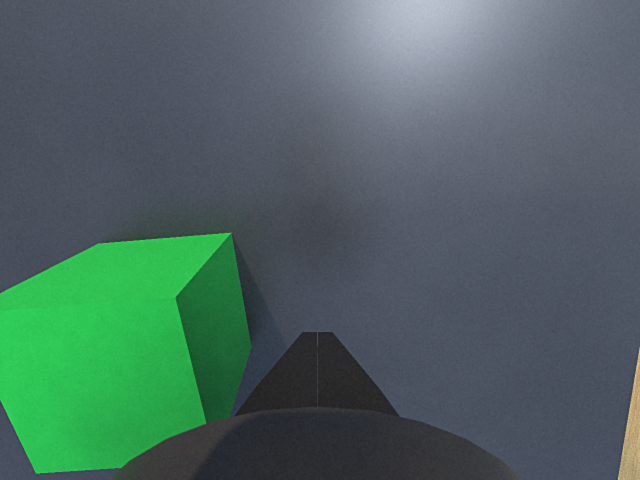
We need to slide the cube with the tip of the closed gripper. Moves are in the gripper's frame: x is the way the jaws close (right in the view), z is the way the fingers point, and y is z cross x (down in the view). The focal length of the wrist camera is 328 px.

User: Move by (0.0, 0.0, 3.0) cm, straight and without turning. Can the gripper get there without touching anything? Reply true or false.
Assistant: true

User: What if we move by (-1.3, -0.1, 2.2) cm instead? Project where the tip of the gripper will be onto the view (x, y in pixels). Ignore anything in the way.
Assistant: (284, 309)

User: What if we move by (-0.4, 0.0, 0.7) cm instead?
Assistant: (305, 333)
